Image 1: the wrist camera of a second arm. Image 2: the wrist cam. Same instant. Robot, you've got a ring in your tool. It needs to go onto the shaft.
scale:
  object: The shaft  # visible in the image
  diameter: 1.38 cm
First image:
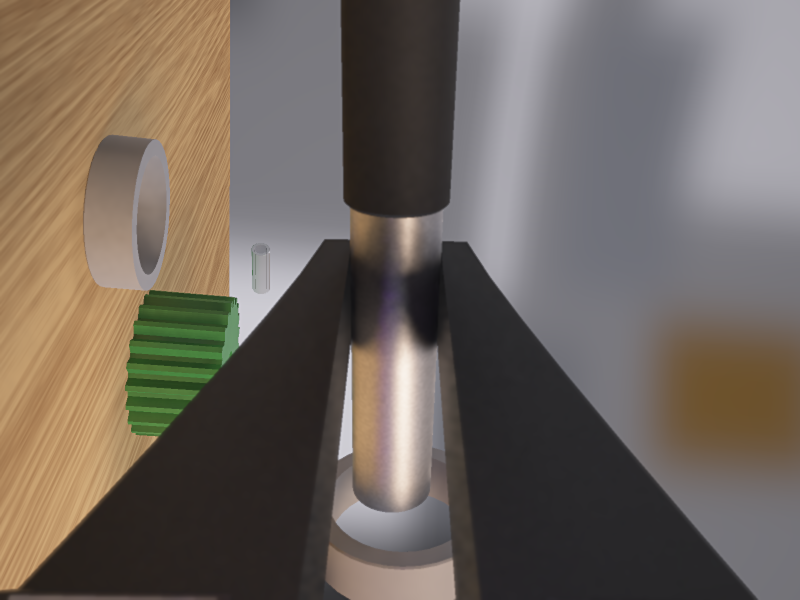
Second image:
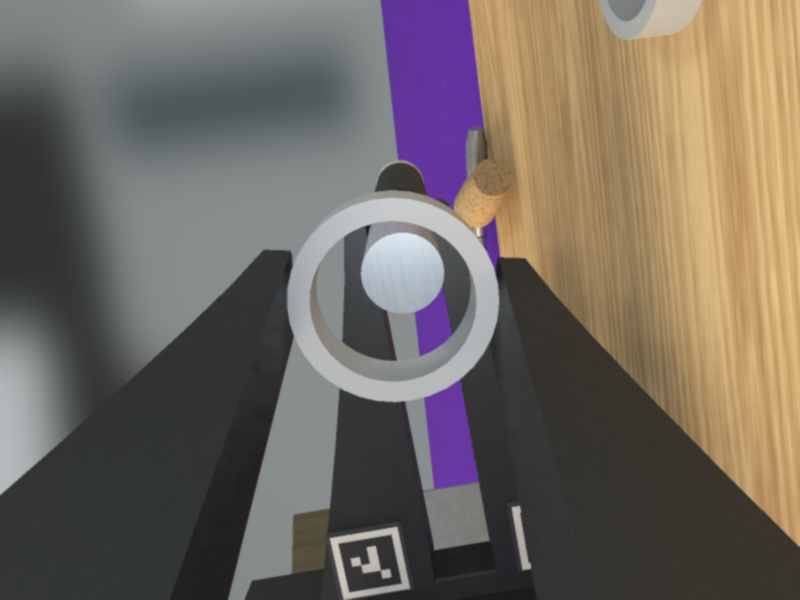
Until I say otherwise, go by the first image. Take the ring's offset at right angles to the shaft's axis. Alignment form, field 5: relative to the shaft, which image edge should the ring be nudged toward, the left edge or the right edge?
Left edge
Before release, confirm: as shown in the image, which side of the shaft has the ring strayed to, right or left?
Right
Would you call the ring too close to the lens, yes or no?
Yes
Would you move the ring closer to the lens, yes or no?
No
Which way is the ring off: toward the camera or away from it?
Toward the camera, 1.9 mm.
